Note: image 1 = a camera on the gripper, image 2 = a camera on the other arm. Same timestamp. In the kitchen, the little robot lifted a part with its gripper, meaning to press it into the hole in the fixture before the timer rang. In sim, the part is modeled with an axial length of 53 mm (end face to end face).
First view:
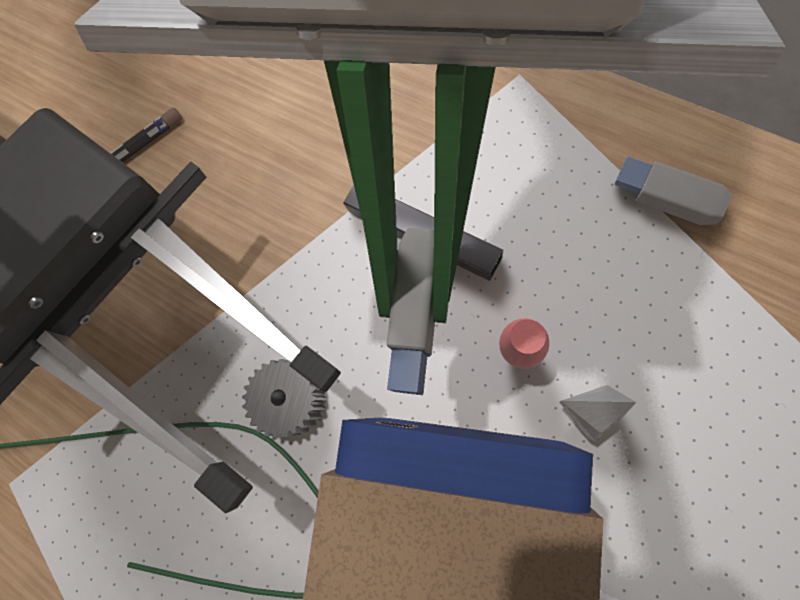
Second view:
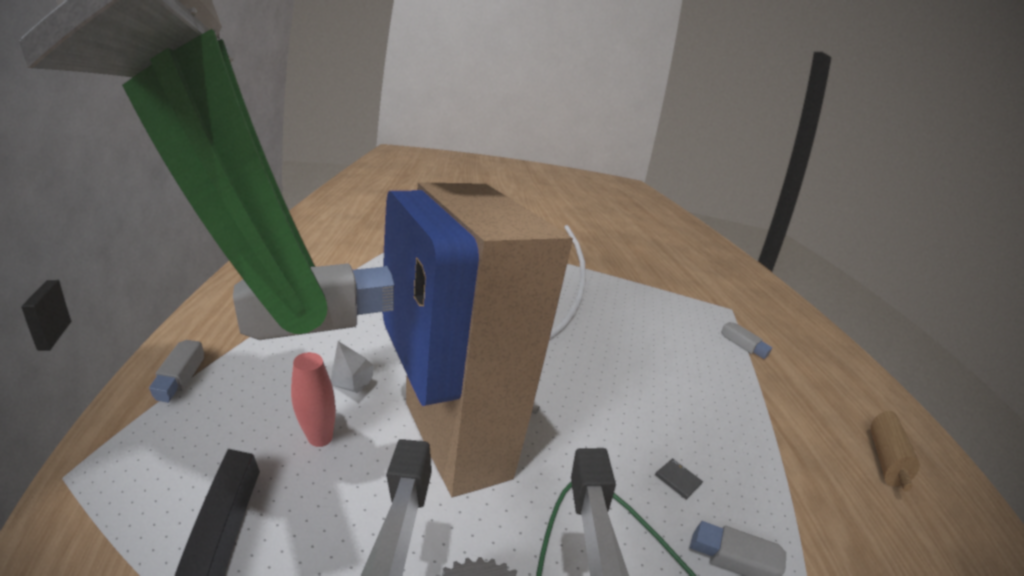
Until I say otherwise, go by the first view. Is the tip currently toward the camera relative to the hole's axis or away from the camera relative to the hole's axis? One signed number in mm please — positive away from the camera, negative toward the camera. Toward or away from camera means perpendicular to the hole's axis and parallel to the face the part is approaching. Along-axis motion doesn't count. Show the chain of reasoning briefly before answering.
The first view: tip at [405, 392], hole at [396, 424]
The second view: tip at [390, 290], hole at [419, 284]
Let g be the gap along the axis, d the offset away from the first view's camera, and s the offset to the right in the first view
s ≈ 1.5 mm
In the first view it looks 10.1 mm out along the axis: 1.0 g + 0.05 d = 10.1
In the second view it looks 1.3 mm across the axis (down is positive): 0.95 d - 0.32 s = 1.3
Solving: g = 10.0 mm, d = 1.9 mm
Answer: 1.9
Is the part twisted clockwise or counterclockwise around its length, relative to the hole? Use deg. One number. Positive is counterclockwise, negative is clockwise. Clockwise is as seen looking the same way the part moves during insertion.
-1
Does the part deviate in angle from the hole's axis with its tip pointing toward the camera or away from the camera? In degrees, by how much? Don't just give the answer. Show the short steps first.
Tip at [405, 392]
50 mm back along its center line: [422, 243]
If it were straight, that would be at [423, 242]
The difference has a component of 1.2 px away from the camera
At about 0.89 px/mm, that's 1.2 / 0.89 = 1.3 mm
Its tail end leans asin(1.3 / 50) = 1° that way, so its tip points toward the camera
Answer: Toward, 1°
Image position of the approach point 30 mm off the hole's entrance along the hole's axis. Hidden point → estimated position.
[408, 329]
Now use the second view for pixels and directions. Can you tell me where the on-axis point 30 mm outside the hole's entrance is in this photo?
[333, 292]
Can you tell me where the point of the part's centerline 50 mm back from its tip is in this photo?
[244, 308]
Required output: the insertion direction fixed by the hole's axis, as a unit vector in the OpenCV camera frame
[0.87, -0.08, 0.49]
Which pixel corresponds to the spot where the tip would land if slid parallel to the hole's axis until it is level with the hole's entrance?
[418, 288]
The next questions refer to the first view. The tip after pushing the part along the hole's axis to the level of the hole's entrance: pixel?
[401, 424]
